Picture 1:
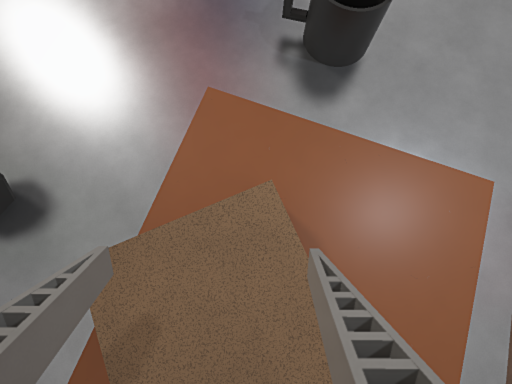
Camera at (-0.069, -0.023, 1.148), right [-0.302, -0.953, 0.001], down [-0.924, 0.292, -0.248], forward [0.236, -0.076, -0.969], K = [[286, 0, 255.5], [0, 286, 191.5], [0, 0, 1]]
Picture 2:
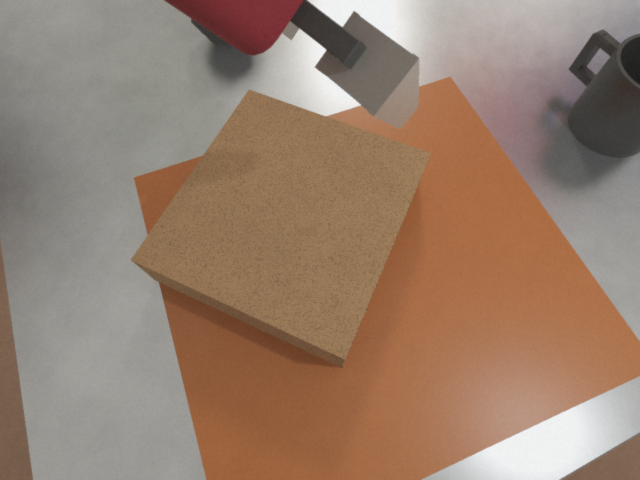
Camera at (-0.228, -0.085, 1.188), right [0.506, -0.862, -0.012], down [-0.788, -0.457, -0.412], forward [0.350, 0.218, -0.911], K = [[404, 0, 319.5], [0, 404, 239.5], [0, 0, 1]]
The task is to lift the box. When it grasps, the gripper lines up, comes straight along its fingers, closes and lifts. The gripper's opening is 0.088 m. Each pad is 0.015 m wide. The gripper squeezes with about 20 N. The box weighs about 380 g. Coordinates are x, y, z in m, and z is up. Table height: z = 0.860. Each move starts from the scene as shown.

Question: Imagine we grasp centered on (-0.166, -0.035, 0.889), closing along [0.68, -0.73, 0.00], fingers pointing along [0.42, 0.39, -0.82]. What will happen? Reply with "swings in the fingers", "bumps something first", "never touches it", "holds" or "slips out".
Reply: bumps something first

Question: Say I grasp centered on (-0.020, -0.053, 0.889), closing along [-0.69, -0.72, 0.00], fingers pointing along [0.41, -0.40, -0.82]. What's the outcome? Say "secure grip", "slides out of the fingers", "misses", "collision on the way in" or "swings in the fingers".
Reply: slides out of the fingers

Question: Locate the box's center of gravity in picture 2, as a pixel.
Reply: (291, 217)
